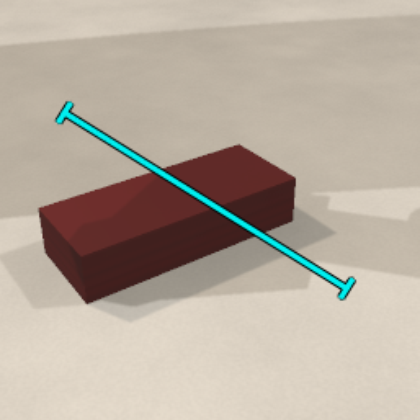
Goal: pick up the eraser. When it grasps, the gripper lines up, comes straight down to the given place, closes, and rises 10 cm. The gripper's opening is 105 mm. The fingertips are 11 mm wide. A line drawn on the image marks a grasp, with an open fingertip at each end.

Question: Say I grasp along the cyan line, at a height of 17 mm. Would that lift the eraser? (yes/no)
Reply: no
